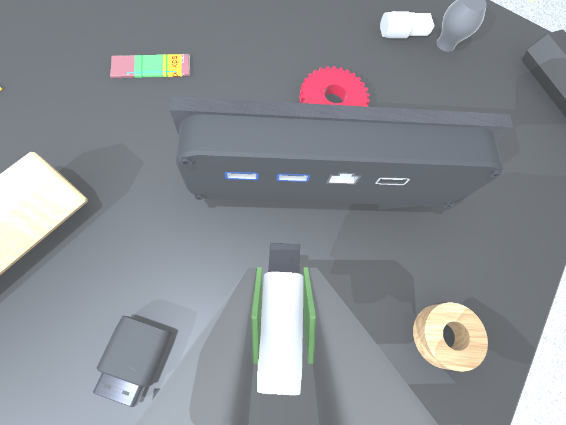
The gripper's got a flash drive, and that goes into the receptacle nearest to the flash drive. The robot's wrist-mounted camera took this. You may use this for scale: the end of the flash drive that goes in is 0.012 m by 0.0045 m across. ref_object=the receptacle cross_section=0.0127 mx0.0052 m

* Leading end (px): (285,244)
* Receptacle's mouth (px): (293,177)
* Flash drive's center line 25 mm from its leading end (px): (282,309)
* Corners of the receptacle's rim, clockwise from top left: (279,174), (308,175), (306,180), (278,179)
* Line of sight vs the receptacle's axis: 64°
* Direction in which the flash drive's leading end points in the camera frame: [0.05, -0.92, 0.39]
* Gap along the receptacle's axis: 32 mm
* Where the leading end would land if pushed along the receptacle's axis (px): (284,172)
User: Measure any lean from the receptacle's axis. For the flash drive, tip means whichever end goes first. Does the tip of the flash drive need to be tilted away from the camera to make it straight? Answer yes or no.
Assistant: no
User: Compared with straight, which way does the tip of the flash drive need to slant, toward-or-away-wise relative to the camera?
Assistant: Toward the camera
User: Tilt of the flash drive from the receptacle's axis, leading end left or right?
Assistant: Right
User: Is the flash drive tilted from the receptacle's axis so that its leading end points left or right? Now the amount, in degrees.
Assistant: 3° right
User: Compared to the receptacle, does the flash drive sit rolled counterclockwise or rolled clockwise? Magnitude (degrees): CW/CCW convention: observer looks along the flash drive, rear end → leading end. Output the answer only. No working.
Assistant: 5° counterclockwise
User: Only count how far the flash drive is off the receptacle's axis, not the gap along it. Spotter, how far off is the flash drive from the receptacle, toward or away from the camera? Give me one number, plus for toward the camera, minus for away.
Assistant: +5 mm
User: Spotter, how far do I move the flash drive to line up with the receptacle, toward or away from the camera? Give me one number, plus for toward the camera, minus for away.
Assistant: -5 mm
